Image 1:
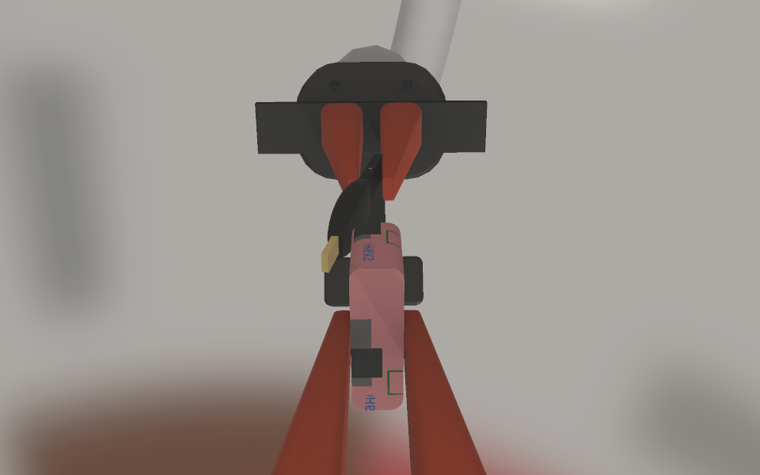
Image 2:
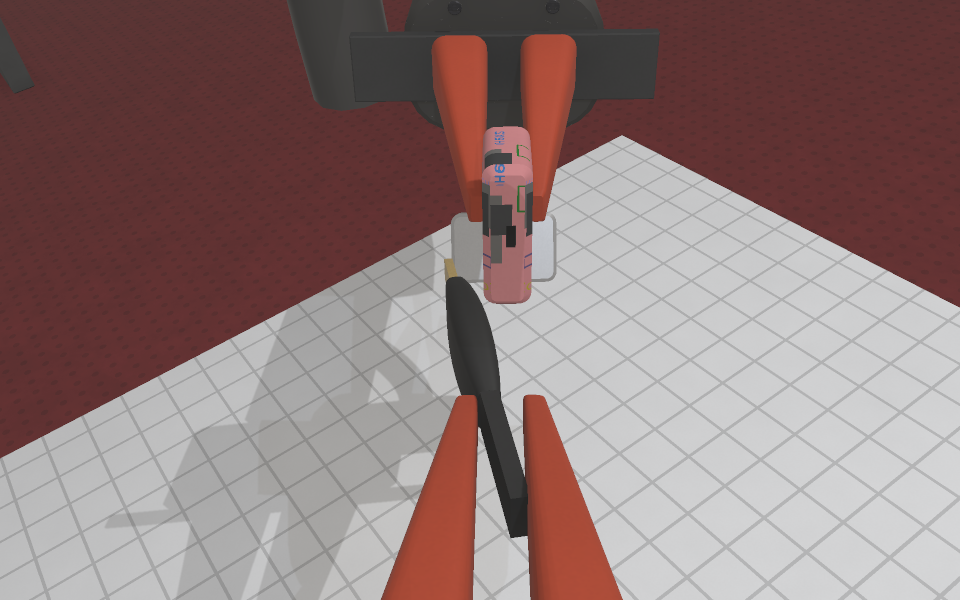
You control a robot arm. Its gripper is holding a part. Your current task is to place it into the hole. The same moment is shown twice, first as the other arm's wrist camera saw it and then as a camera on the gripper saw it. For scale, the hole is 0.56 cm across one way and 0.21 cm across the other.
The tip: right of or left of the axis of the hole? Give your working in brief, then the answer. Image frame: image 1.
Tip at [324, 263], hole at [379, 291]
Gap along the axis ≈ 9.3 mm
Pushed straight in, it lands at [322, 281]
Its miss has a component of 57.9 px left
Scale that way ≈ 4.0 px/mm
Offset = 57.9 / 4.0 = 14.5 mm
=> left
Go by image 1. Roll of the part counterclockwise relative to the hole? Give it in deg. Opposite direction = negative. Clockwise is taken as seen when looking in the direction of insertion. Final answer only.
0
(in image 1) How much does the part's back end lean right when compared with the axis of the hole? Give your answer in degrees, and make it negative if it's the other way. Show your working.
Tip at [324, 263]
50 mm back along its center line: [362, 194]
If it were straight, that would be at [334, 192]
The difference has a component of 28.6 px right
At about 3.1 px/mm, that's 28.6 / 3.1 = 9.2 mm
Its back end leans asin(9.2 / 50) = 11° that way, so its tip points left
=> 11
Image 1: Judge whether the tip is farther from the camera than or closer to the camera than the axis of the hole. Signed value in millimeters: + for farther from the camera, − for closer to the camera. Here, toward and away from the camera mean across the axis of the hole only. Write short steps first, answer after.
Tip at [324, 263], hole at [379, 291]
Gap along the axis ≈ 9.3 mm
Pushed straight in, it lands at [322, 281]
Its miss has a component of 7.0 px closer to the camera
Scale that way ≈ 3.49 px/mm
Offset = 7.0 / 3.49 = 2.0 mm
=> -2.0
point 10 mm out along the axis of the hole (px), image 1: [379, 272]
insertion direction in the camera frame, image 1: [0.01, 0.43, -0.90]
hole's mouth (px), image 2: [510, 236]
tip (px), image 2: [448, 268]
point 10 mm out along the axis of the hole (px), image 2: [511, 257]
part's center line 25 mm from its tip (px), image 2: [465, 327]
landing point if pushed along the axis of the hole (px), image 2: [450, 248]
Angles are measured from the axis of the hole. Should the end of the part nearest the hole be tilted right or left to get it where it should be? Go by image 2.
right
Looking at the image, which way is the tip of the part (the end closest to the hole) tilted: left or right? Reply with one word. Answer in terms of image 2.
left
